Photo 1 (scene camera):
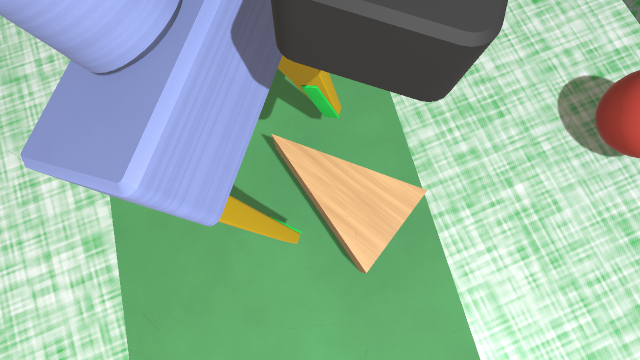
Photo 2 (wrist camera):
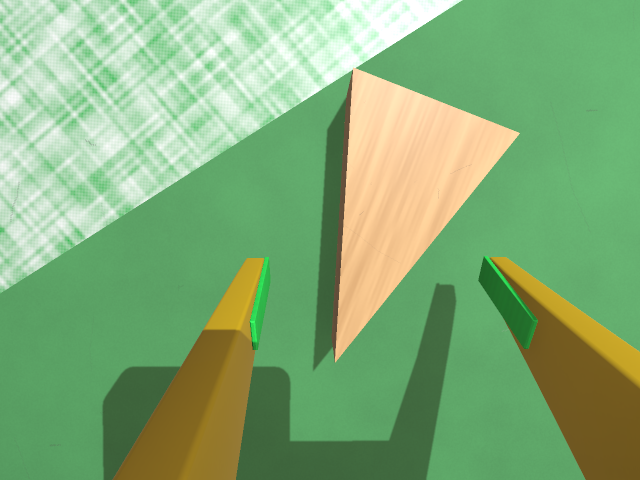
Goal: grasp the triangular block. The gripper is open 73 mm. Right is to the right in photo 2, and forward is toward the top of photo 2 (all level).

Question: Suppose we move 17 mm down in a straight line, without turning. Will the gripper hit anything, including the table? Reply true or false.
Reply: false
